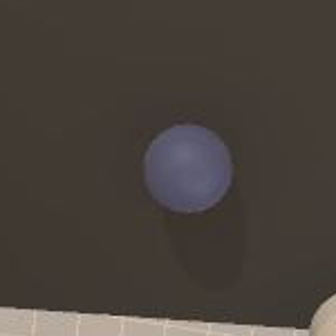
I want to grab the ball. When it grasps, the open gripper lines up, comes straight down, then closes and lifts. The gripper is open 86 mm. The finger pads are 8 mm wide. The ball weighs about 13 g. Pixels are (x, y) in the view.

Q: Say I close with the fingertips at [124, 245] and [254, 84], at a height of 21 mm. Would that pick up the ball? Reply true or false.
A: true
